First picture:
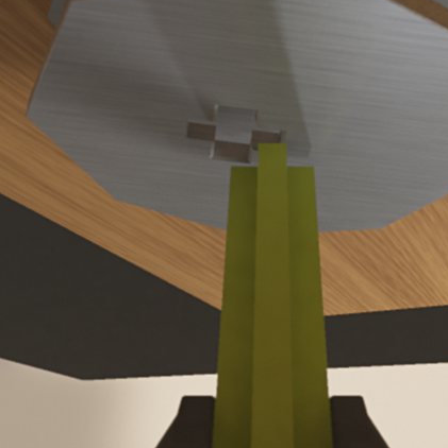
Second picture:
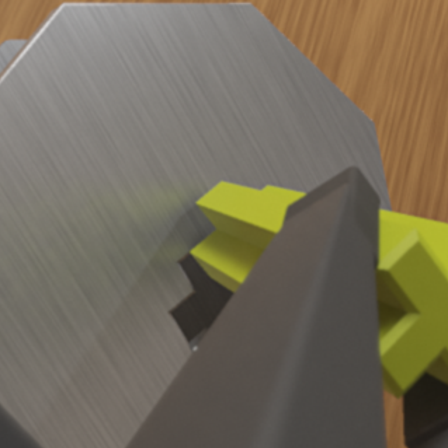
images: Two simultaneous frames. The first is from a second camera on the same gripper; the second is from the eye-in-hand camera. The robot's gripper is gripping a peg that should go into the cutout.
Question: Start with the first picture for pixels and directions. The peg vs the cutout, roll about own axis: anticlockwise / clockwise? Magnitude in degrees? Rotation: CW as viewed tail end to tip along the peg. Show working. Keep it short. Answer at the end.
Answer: Across its tip, its midline runs from (235, 174) to (309, 174)
Matched to the cutout, that would run from (235, 169) to (309, 178)
So it's rolled about 8° anticlockwise
=> Anticlockwise, 8 deg
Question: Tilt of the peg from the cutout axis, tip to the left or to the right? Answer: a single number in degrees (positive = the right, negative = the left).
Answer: -2
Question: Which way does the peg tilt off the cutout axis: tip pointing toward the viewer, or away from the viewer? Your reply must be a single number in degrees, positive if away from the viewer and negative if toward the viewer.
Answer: 21
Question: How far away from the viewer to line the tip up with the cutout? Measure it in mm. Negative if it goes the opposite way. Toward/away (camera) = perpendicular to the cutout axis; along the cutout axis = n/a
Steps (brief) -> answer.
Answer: The first picture: tip at (272, 174), cutout at (233, 136)
The second picture: tip at (238, 229), cutout at (224, 296)
Let g be the gap along the axis, d the offset away from the first picture's camera, and s the offset to the right in the first picture
s ≈ 13.5 mm
In the first picture it looks 11.0 mm out along the axis: 0.85 g + 0.53 d - 0.02 s = 11.0
In the second picture it looks -17.6 mm across the axis (down is positive): -0.62 d - 0.79 s = -17.6
Solving: g = 6.3 mm, d = 11.2 mm
=> -11.2
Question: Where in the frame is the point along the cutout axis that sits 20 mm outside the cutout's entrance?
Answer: (229, 192)
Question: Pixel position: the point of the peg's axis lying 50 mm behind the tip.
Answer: (272, 289)
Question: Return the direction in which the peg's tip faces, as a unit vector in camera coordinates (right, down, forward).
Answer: [0.00, -0.76, 0.65]
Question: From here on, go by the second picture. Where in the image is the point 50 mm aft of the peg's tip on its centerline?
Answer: (302, 255)
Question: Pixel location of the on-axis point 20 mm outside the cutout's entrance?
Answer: (267, 294)
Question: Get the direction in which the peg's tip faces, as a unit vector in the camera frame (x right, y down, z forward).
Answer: [-0.44, 0.02, 0.90]
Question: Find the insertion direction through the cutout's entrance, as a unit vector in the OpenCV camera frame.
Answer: [-0.69, 0.19, 0.70]
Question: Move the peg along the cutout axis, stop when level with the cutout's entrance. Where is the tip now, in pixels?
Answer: (225, 231)
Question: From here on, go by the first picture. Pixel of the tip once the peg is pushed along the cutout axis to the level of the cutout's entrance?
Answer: (273, 157)
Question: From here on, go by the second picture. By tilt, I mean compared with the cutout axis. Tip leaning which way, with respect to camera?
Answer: Away from the camera.
